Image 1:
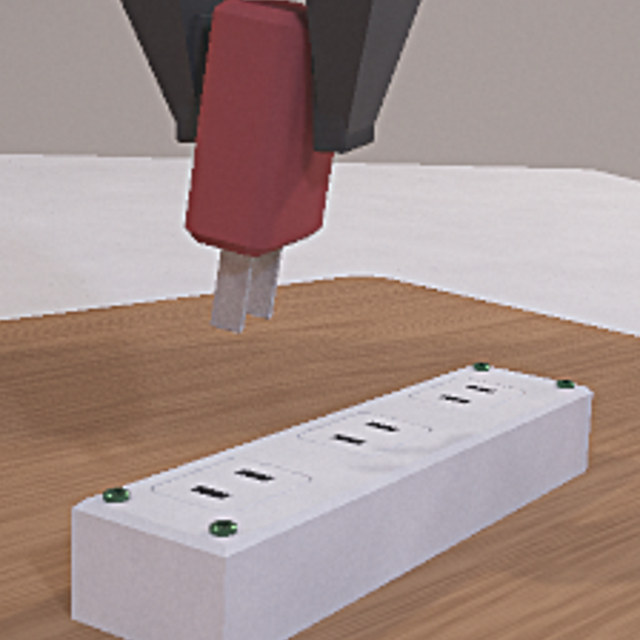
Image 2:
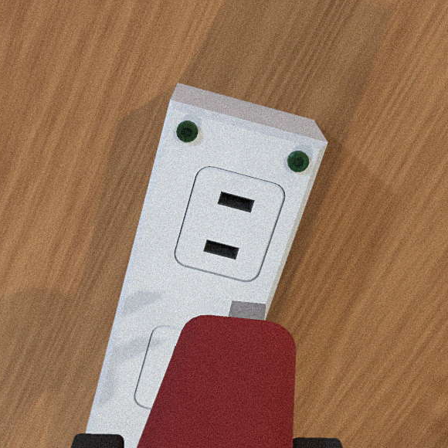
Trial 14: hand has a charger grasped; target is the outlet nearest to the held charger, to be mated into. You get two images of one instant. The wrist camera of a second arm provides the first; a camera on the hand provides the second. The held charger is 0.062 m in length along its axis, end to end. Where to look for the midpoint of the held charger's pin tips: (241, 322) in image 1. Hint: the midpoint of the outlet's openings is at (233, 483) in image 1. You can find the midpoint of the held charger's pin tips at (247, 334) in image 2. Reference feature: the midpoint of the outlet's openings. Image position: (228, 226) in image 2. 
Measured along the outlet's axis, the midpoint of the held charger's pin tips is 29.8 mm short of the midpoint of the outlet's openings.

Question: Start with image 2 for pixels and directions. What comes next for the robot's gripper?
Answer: Tilt the charger's back end 8° right and 2° away from the camera, pivoting on its tip. Turn it 15° clockwise, as seen from its back end. Move the charger 3.1 mm left and 9.3 mm towards the camera. Then push it straight in.
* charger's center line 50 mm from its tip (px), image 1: (279, 71)
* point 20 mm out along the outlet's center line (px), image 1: (236, 384)
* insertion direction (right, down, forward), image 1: [-0.07, 0.98, 0.19]
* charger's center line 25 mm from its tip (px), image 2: (231, 425)
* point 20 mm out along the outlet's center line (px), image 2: (229, 266)
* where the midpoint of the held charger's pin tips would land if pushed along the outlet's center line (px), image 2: (243, 261)
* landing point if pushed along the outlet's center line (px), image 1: (237, 467)
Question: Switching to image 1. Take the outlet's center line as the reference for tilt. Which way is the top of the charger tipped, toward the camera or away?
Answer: toward
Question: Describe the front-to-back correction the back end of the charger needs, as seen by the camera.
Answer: Leaning away from the camera
